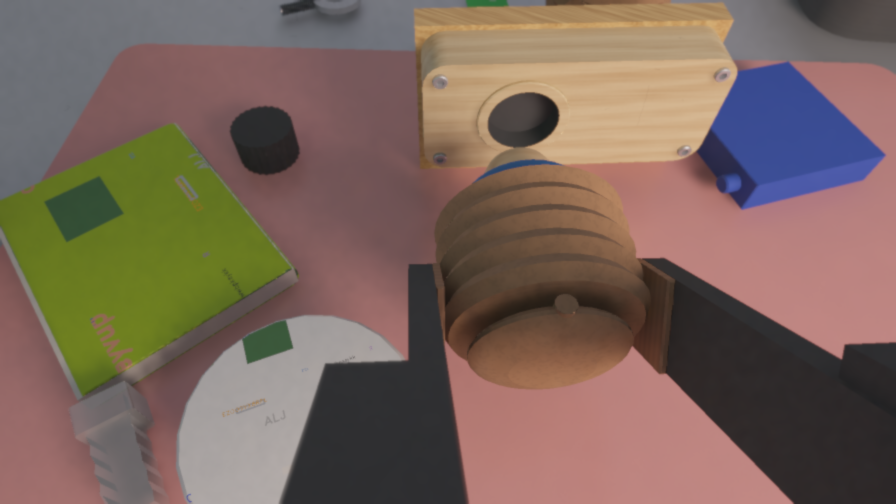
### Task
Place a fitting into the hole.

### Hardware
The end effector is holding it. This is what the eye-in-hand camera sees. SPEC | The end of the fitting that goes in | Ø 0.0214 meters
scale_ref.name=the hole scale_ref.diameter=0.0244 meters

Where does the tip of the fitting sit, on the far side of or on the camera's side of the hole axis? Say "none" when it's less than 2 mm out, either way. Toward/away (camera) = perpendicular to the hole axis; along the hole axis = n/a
camera's side
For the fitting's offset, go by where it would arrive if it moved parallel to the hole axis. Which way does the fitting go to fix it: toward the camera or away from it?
Away from the camera, 3.6 mm.
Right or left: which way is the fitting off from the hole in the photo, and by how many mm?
Left, 4.8 mm
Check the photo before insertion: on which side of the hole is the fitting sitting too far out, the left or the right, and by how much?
The left, 4.8 mm
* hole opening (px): (523, 121)
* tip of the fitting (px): (516, 169)
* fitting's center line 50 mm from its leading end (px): (542, 312)
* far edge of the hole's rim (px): (527, 146)
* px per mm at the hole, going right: 3.0
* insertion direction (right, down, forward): [-0.06, -0.82, 0.58]
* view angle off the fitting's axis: 47°
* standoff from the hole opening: 24.0 mm
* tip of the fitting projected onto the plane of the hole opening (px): (507, 116)
